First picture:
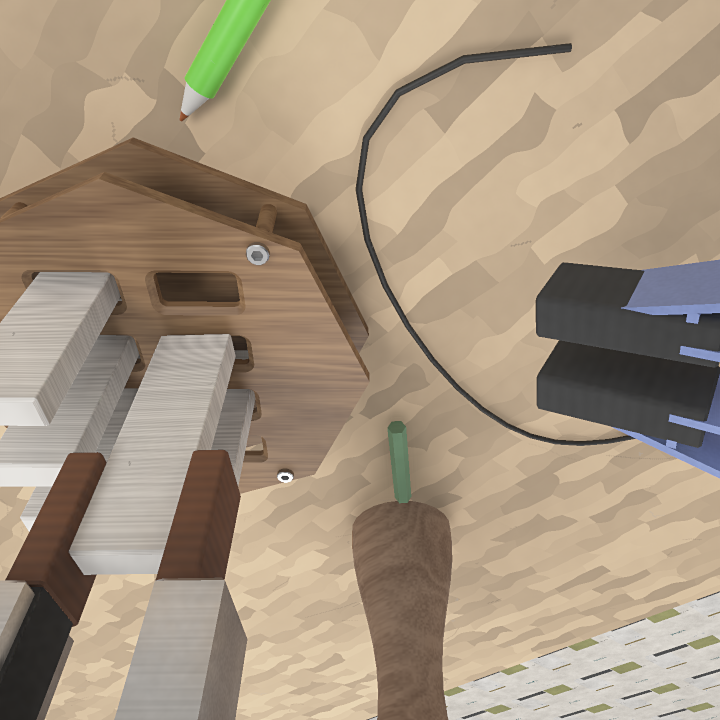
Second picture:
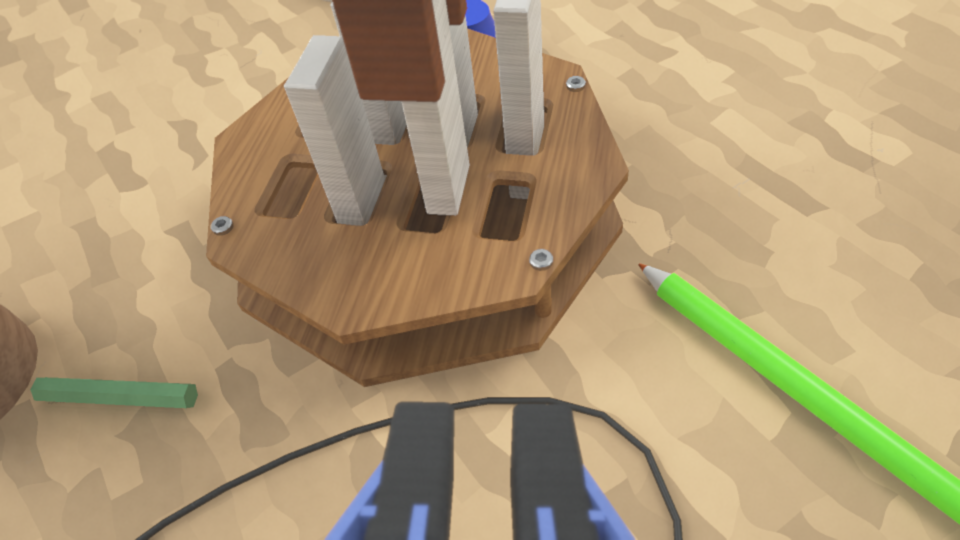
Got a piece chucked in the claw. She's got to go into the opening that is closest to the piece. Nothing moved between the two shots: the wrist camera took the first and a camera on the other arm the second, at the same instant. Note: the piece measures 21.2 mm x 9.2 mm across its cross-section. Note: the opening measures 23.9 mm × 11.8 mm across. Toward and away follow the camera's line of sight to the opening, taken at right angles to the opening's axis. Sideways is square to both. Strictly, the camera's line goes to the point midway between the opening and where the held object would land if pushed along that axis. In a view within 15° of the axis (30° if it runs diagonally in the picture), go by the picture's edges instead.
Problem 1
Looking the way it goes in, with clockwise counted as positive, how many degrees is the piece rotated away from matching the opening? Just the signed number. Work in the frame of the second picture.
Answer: -3
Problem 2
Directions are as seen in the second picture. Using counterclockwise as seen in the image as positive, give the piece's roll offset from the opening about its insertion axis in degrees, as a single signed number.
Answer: 3
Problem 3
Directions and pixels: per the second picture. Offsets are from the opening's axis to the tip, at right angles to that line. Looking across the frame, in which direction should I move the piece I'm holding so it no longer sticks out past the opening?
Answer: To the left.
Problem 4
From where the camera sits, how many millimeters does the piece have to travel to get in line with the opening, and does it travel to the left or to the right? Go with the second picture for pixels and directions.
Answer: 6.0 mm, to the left
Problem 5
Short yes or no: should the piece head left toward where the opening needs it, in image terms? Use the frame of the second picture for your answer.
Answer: Yes
